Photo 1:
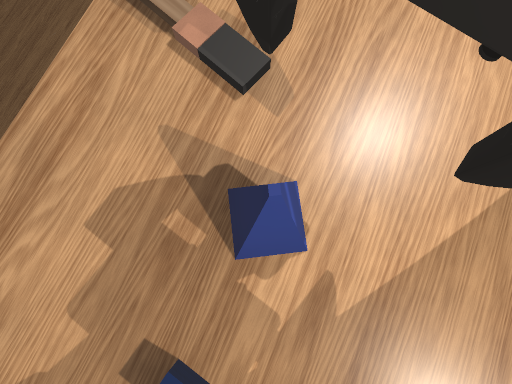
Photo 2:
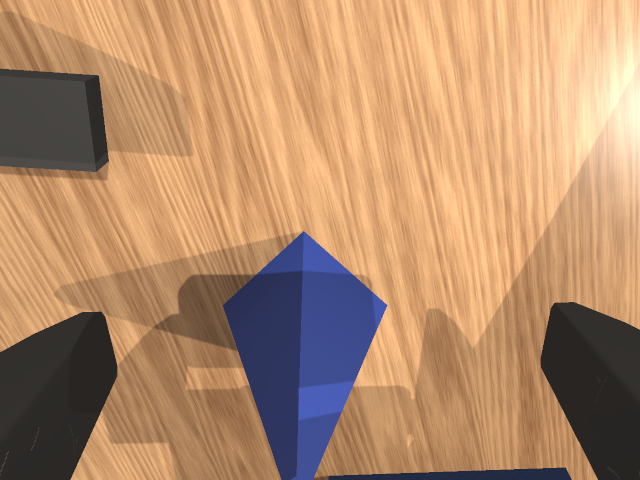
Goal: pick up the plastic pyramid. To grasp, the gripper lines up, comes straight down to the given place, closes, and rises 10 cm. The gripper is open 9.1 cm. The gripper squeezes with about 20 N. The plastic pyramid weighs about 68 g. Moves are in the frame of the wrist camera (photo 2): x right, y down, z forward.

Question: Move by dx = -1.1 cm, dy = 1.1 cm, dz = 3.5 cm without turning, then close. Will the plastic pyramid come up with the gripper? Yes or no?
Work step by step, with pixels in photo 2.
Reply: Open fingertips: (121, 357) and (451, 351)
Their height above the table: 6.8 cm
Way in: clear.
Between the pads: nothing. They close 1.1 cm to the side of it.
Answer: No

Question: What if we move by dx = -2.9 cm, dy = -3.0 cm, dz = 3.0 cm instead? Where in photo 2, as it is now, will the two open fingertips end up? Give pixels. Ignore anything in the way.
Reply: (47, 208) and (386, 200)

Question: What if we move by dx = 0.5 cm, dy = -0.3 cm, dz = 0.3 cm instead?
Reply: (142, 324) and (564, 316)
